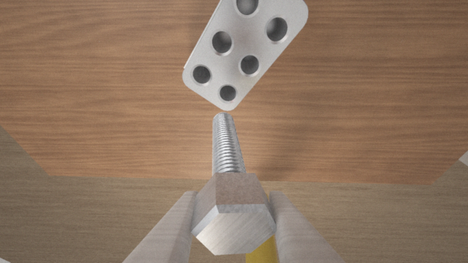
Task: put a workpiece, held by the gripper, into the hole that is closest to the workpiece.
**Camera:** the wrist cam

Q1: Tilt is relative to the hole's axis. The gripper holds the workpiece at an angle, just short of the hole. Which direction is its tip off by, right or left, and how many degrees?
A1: Left, 7 degrees

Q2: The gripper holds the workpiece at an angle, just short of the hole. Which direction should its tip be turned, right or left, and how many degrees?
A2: Right, 7 degrees

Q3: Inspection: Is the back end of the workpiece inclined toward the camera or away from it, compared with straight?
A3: The back end is inclined 8° toward the camera.

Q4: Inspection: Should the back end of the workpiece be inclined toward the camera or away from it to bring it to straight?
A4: The back end should be inclined 8° away from the camera.
